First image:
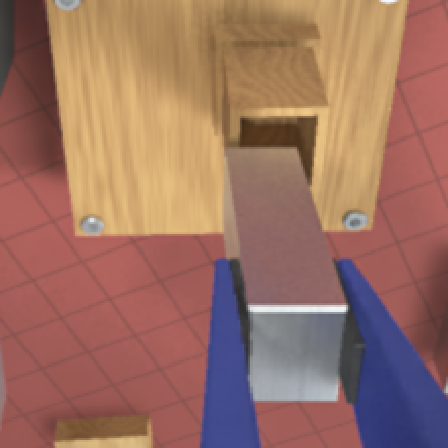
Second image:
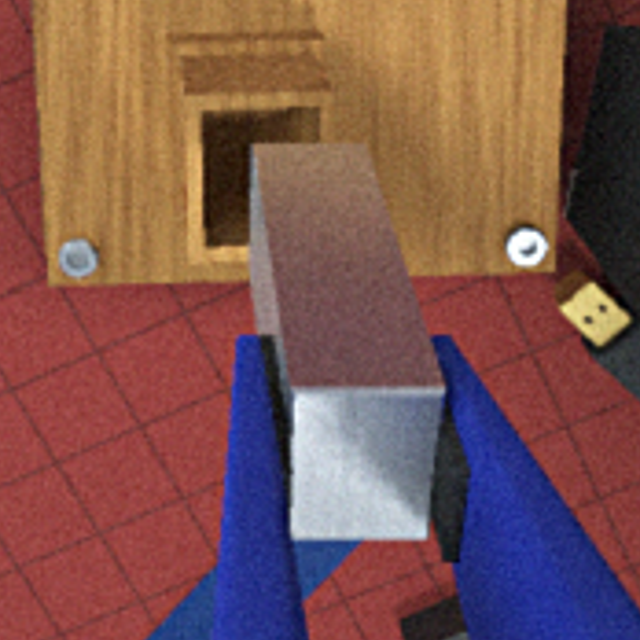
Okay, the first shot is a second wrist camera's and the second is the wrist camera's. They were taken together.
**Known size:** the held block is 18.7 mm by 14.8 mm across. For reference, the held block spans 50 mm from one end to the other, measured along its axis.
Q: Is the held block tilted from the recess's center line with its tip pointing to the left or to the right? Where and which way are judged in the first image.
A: left
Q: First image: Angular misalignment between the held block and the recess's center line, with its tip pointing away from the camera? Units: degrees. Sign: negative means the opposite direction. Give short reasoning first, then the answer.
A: Tip at [258, 185]
30 mm back along its center line: [277, 275]
If it were straight, that would be at [274, 299]
The difference has a component of 20.7 px nearer to the camera
At about 3.74 px/mm, that's 20.7 / 3.74 = 5.5 mm
Its rear end leans asin(5.5 / 30) = 11° that way, so its tip points further from the camera
Answer: 11
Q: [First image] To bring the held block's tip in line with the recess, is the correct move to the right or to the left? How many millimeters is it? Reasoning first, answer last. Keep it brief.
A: Tip at [258, 185], recess at [276, 153]
Gap along the axis ≈ 10.4 mm
Pushed straight in, it lands at [253, 153]
Its miss has a component of 22.6 px to the left
Scale that way ≈ 4.51 px/mm
Offset = 22.6 / 4.51 = 5.0 mm
Answer: 5.0 mm right
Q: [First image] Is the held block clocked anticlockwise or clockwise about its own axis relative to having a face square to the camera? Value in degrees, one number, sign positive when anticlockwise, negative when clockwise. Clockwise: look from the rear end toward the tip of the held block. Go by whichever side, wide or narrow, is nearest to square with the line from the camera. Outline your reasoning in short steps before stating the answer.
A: Across its tip, its midline runs from [225, 185] to [291, 185]
Square to the camera, that would run from [226, 191] to [290, 178]
So it's rolled about 13° clockwise
Answer: -13
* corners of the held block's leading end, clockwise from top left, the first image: [227, 148], [293, 148], [288, 220], [224, 220]
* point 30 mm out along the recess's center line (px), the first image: [295, 255]
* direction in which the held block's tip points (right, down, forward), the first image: [0.00, -0.39, 0.92]
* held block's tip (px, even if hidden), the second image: [305, 203]
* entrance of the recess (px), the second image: [260, 178]
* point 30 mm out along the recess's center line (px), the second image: [282, 260]
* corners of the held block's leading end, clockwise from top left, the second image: [255, 144], [361, 144], [352, 258], [251, 258]
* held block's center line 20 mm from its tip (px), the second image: [323, 289]
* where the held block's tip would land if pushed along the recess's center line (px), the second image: [296, 177]
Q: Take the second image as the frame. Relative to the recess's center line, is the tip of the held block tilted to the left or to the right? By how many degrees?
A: 3 degrees right
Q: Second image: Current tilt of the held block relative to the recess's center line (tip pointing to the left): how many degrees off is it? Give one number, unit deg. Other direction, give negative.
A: -3
